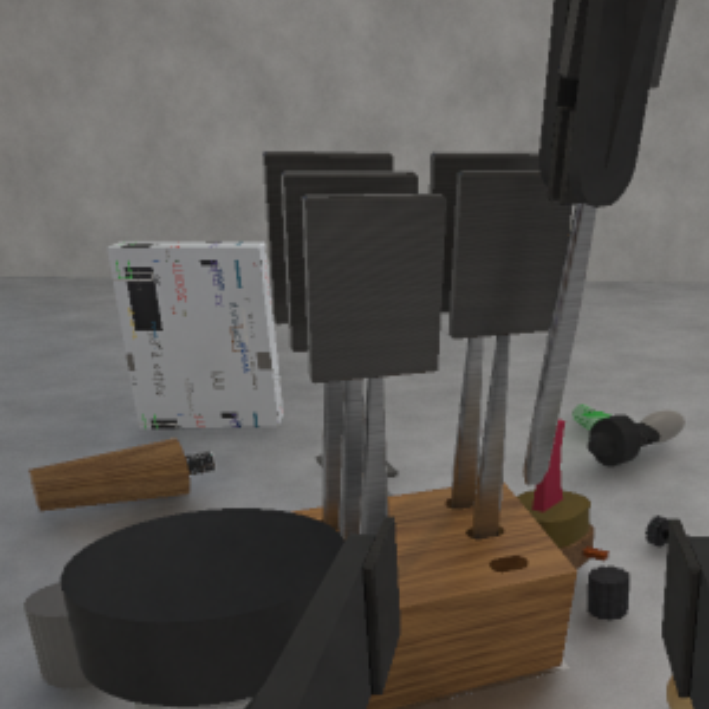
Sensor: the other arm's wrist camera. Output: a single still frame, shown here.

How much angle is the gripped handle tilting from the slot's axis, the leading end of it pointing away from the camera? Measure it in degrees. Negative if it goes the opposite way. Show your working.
If it were straight, the gripped handle would be seen about 59° from end-on
It's seen about 64° from end-on
Its back end leans 64 - 59 = 5° farther from the camera, so its leading end points closer to the camera
Answer: -5
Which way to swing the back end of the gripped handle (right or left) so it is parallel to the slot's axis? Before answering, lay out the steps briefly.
Leading end at (533, 482)
50 mm back along its center line: (568, 301)
If it were straight, that would be at (555, 303)
The difference has a component of 12.5 px right
At about 4.14 px/mm, that's 12.5 / 4.14 = 3.0 mm
Its back end leans asin(3.0 / 50) = 3° that way, so its leading end points left
Answer: Left
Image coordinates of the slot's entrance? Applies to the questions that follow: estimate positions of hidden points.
(508, 563)
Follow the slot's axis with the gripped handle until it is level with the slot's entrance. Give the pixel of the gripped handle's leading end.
(522, 563)
